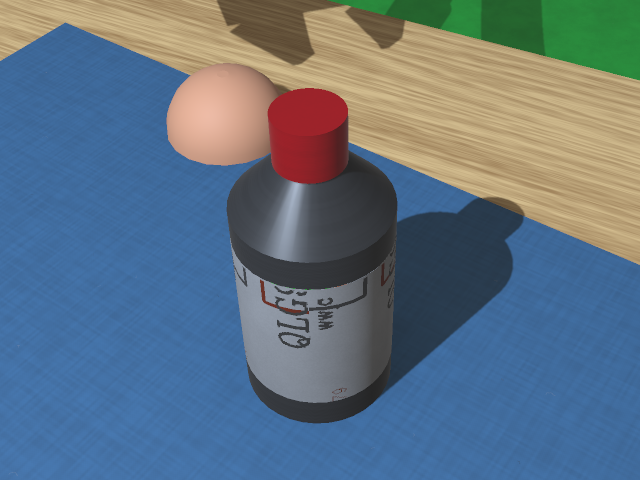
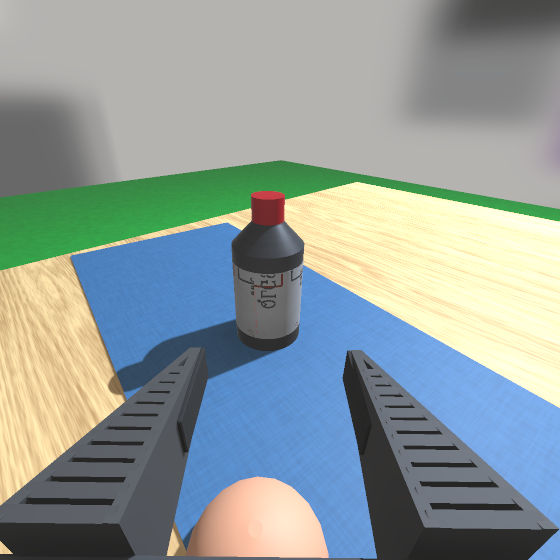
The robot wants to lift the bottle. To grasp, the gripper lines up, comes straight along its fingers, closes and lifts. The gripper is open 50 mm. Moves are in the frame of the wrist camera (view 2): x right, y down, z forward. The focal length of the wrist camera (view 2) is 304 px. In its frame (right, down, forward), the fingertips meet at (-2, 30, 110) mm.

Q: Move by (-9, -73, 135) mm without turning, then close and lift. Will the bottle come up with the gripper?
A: No

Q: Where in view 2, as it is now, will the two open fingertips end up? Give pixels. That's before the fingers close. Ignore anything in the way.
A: (235, 226) and (297, 227)

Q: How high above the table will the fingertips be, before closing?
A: 119 mm

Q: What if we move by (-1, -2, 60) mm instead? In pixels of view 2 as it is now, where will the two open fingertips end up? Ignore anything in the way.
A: (231, 328) and (320, 330)

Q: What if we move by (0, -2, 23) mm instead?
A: (219, 343) and (333, 345)

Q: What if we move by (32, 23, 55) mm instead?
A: (290, 376) and (382, 378)

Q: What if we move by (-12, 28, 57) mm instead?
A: (210, 385) and (301, 386)

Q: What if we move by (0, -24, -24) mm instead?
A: (186, 300) and (362, 303)

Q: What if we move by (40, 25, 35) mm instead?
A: (307, 394) and (412, 396)

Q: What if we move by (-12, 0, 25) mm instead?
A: (192, 347) and (305, 349)

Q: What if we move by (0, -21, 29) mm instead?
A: (222, 300) and (331, 302)
